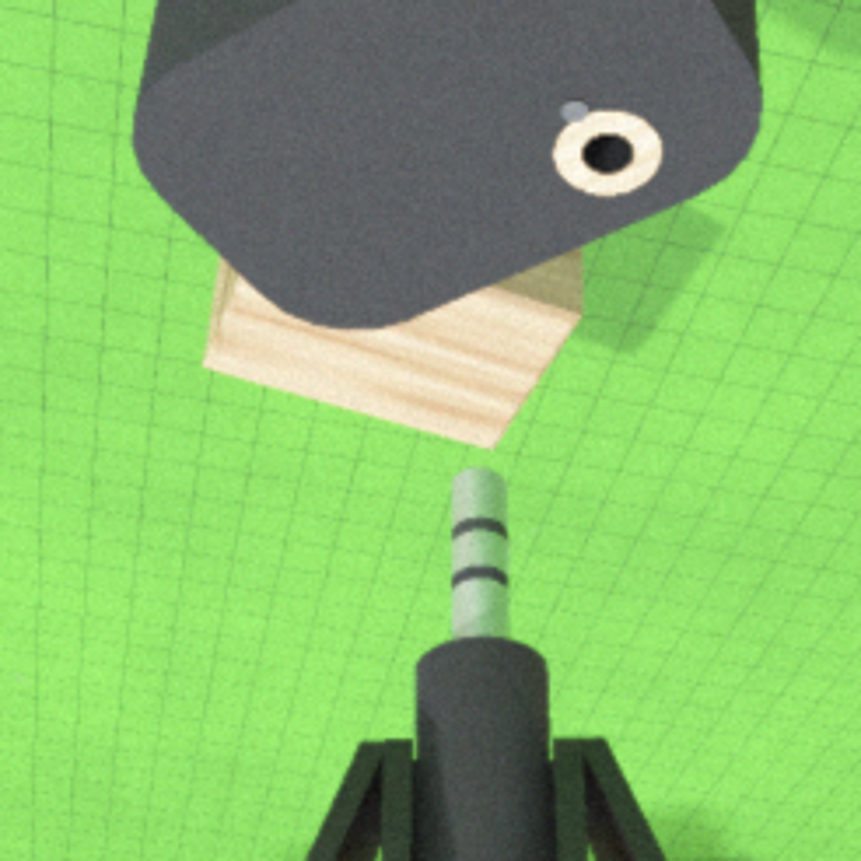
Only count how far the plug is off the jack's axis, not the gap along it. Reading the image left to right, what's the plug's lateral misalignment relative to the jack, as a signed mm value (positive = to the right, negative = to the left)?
-8 mm

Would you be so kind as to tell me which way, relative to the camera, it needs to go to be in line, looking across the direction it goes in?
Away from the camera

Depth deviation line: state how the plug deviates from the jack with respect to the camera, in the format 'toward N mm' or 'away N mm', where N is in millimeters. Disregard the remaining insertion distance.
toward 4 mm

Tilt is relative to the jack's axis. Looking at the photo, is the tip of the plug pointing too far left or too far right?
It's pointing too far left.

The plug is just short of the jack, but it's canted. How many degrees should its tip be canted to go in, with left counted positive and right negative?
-3°

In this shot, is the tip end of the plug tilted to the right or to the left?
It's tilted to the left.
